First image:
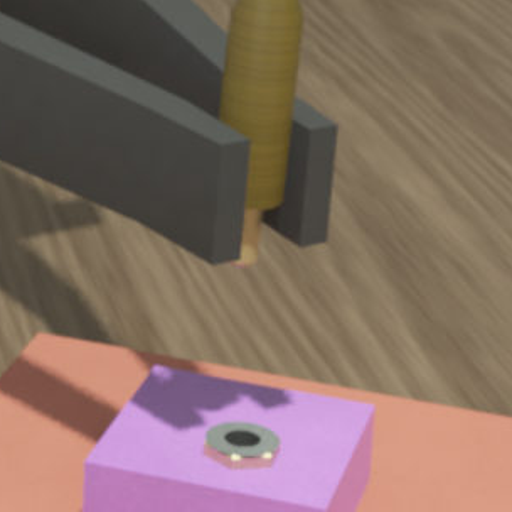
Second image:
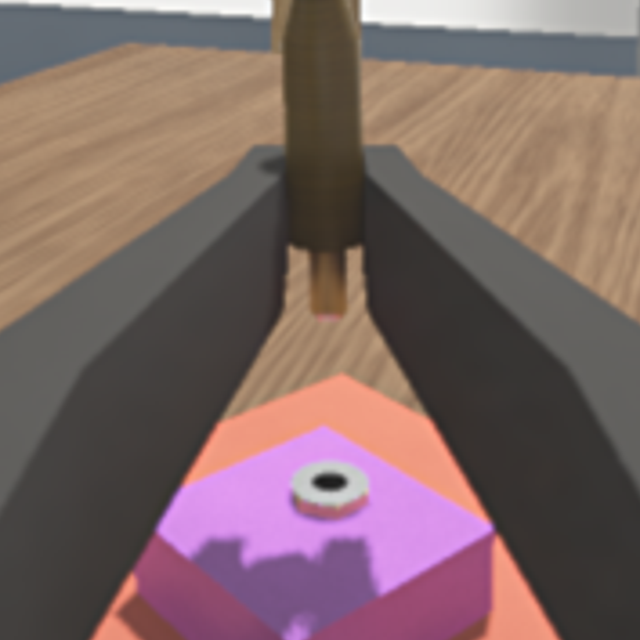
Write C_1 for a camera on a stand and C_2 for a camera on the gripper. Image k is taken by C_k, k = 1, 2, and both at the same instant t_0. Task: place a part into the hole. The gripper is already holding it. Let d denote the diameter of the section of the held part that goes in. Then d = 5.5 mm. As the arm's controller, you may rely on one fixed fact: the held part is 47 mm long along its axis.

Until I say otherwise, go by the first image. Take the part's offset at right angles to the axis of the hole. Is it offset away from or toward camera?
Away

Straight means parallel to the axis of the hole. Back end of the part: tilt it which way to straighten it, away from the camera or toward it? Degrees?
Away from the camera, 2°

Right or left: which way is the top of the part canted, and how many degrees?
Right, 3 degrees

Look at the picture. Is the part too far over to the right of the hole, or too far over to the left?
left
